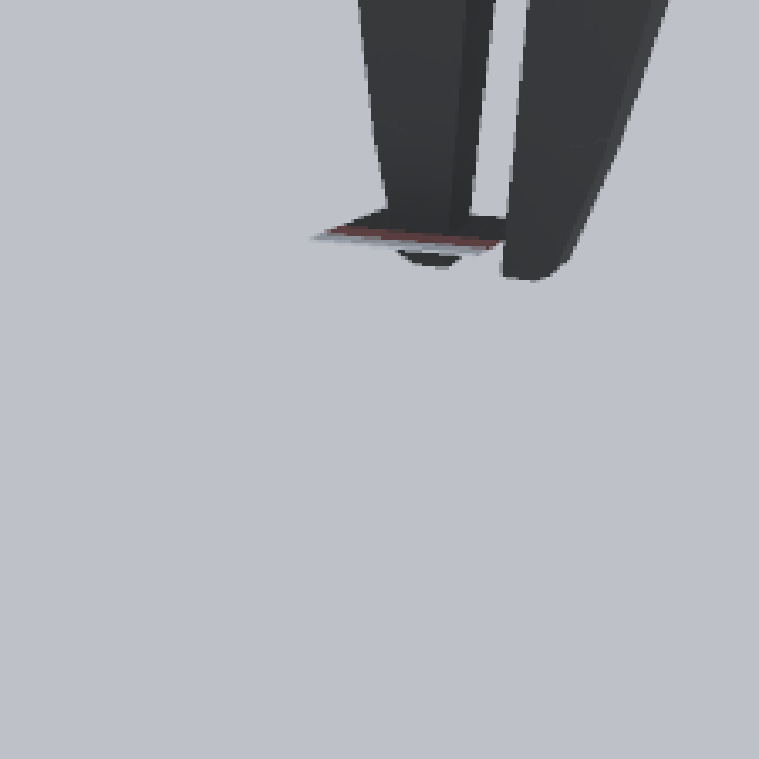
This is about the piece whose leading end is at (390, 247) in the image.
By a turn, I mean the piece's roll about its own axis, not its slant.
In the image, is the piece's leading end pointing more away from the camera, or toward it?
toward
